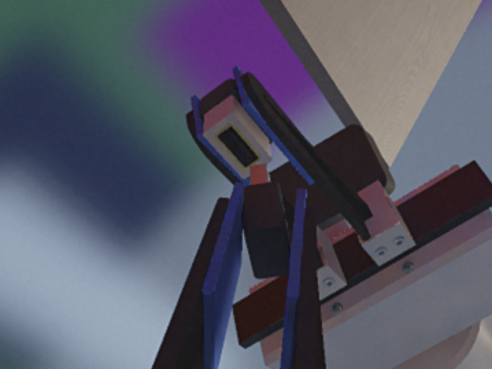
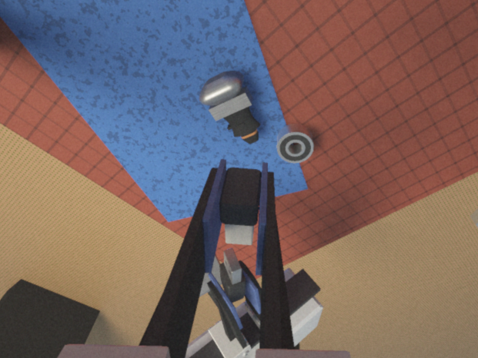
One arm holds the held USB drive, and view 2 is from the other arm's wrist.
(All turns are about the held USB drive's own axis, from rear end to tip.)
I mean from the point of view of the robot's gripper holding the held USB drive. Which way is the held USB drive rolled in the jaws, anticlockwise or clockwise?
anticlockwise

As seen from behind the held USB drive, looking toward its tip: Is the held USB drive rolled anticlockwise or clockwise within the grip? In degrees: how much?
anticlockwise, 13 deg
